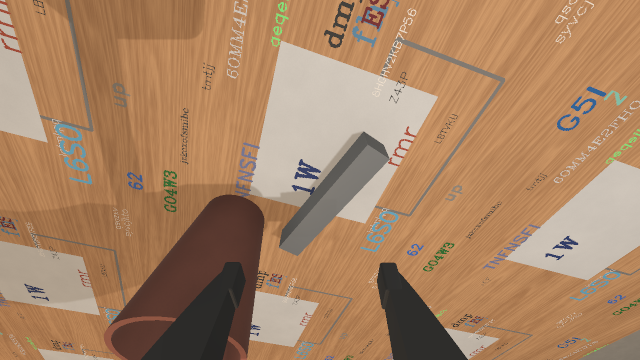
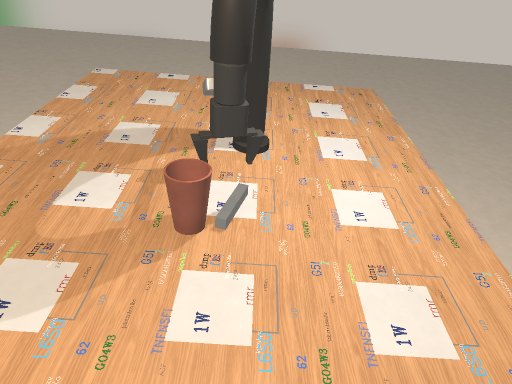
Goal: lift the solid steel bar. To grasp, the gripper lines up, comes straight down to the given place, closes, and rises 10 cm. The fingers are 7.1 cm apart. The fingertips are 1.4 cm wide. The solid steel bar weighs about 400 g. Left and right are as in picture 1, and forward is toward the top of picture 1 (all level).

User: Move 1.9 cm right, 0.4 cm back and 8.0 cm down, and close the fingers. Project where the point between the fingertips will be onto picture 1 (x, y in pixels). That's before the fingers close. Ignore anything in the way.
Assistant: (339, 189)

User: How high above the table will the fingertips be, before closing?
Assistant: 0.9 cm

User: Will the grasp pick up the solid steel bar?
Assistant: Yes.
